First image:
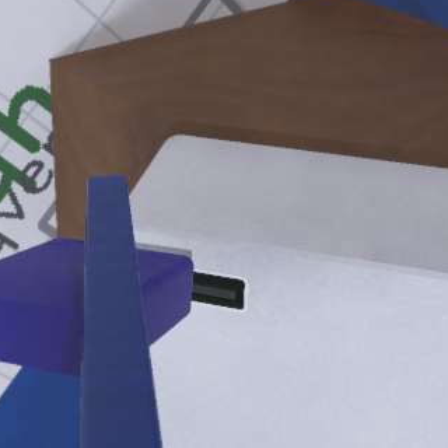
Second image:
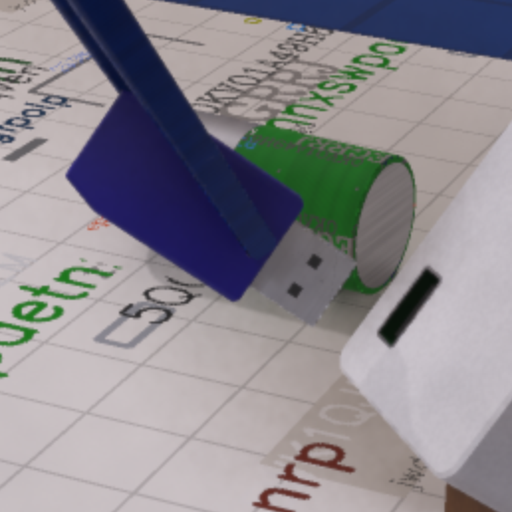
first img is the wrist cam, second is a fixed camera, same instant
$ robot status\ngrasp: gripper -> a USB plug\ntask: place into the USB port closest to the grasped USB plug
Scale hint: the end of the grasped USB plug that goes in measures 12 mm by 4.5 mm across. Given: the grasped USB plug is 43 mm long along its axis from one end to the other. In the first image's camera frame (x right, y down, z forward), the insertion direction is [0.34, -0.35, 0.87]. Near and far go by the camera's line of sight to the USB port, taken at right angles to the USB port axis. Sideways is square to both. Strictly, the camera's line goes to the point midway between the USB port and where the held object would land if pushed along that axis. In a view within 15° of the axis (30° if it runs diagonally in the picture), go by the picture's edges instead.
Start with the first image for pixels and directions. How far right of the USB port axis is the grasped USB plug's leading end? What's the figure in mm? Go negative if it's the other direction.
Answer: -8.1
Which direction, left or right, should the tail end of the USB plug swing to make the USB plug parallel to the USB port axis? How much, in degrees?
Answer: 9 deg right
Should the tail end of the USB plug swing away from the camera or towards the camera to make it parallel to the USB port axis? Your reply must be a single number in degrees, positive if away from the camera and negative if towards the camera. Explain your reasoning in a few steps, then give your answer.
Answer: Tip at (148, 260)
30 mm back along its center line: (67, 305)
If it were straight, that would be at (69, 401)
The difference has a component of 69.3 px towards the camera
At about 7.01 px/mm, that's 69.3 / 7.01 = 9.9 mm
Its tail end leans asin(9.9 / 30) = 19° that way, so its tip points away from the camera
Final answer: +19
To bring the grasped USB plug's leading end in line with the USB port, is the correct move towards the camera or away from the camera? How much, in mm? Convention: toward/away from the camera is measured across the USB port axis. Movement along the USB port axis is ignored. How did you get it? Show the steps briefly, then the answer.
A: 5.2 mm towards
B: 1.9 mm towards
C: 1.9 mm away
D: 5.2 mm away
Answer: The first image: tip at (148, 260), USB port at (201, 287)
The second image: tip at (333, 293), USB port at (409, 306)
Let g be the gap along the axis, d the offset away from the first image's camera, and s the offset to the right in the first image
s ≈ -8.1 mm
In the first image it looks -0.2 mm out along the axis: 0.59 g + 0.81 d + 0.04 s = -0.2
In the second image it looks 10.9 mm out along the axis: 0.82 g - 0.51 d - 0.28 s = 10.9
Solving: g = 7.3 mm, d = -5.2 mm
Final answer: D
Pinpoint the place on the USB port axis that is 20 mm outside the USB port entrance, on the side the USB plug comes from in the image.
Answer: (162, 373)
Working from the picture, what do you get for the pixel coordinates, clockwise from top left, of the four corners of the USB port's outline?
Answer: (158, 265), (245, 279), (244, 310), (159, 294)
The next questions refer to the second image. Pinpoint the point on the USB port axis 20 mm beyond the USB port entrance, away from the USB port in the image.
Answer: (315, 246)
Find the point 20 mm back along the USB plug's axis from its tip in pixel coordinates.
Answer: (225, 221)
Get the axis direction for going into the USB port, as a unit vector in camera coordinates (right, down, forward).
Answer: [0.66, 0.41, 0.62]
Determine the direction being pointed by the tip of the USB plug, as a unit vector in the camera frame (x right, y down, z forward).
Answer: [0.79, 0.53, 0.30]
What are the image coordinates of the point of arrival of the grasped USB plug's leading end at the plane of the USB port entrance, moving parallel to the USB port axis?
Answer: (367, 314)
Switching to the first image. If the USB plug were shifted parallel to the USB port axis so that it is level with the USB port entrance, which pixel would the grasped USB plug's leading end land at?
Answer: (163, 233)
